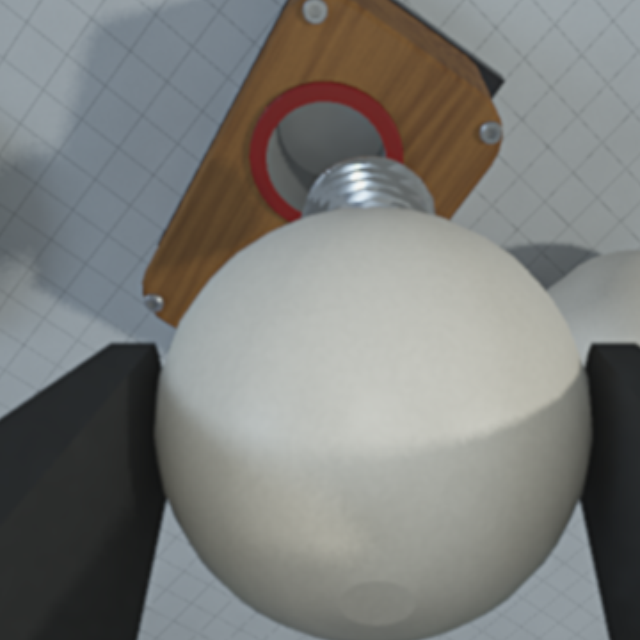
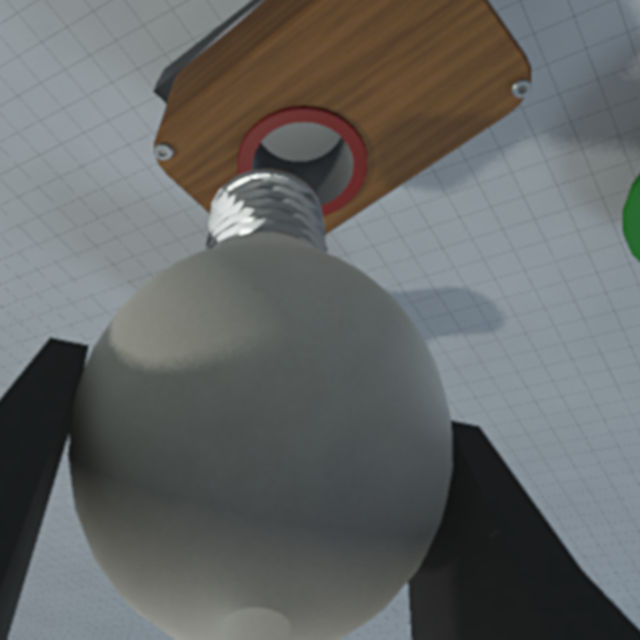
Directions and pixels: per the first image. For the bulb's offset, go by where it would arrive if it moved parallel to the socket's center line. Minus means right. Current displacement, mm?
-10 mm
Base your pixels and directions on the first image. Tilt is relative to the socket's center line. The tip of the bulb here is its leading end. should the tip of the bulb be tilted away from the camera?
yes
